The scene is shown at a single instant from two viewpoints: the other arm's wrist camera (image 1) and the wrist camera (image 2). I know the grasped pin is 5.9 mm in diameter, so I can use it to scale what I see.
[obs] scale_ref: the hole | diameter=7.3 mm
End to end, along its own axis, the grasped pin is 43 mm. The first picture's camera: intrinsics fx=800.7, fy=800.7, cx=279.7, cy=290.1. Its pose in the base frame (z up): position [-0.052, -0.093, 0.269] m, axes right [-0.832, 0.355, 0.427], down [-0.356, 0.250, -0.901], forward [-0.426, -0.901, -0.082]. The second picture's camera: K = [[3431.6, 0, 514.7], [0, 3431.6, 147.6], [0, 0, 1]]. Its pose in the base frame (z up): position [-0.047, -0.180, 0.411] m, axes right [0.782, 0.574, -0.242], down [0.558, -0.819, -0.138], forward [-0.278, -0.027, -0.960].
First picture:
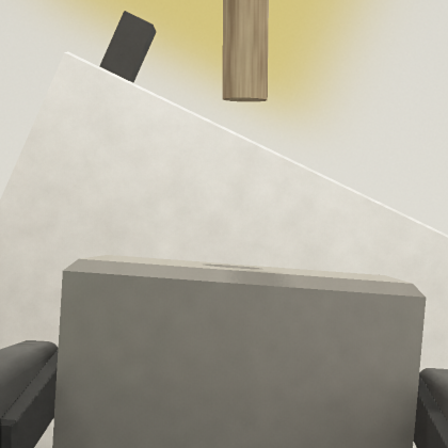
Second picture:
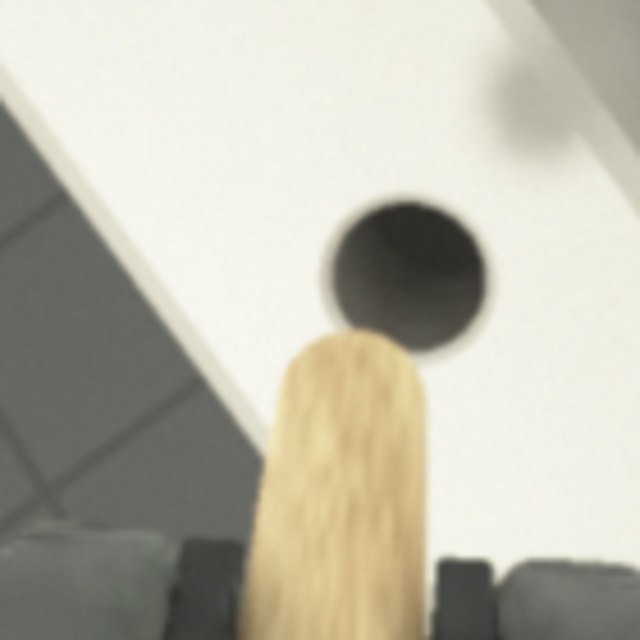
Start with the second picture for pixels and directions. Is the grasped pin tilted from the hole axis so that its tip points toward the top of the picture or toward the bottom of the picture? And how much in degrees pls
Up, 0.5 degrees
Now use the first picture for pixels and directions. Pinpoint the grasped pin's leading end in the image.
x=244, y=99
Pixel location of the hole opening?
x=232, y=266
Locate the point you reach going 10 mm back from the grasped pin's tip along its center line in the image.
x=245, y=21
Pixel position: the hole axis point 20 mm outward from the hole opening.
x=243, y=115
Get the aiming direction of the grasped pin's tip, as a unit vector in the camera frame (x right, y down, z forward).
[-0.02, 0.99, 0.14]
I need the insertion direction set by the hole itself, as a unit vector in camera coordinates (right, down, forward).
[-0.08, 0.99, 0.07]
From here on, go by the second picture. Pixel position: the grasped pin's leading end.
x=351, y=403
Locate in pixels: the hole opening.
x=408, y=280
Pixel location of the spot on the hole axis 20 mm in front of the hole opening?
x=358, y=390
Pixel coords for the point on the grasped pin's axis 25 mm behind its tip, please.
x=335, y=606
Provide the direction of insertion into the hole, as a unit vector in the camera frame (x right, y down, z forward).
[0.07, -0.18, 0.98]
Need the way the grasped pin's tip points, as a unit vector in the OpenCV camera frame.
[-0.03, -0.19, 0.98]
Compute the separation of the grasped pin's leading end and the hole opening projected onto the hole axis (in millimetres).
22.1 mm
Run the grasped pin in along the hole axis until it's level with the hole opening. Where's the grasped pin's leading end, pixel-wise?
x=407, y=280
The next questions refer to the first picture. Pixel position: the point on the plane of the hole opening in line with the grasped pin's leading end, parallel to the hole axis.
x=232, y=266
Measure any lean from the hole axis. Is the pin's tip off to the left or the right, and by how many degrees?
The right, 3.6°
